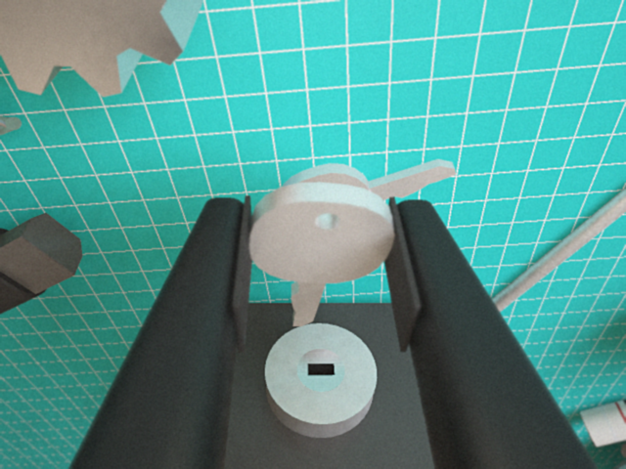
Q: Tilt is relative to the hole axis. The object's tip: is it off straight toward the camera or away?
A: Away, by 10°.

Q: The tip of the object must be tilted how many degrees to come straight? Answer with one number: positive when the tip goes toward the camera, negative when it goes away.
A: +10°

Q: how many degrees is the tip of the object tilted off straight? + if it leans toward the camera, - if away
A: -10°

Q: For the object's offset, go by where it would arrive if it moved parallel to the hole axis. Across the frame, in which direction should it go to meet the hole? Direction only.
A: right

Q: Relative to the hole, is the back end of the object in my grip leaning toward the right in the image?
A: Yes
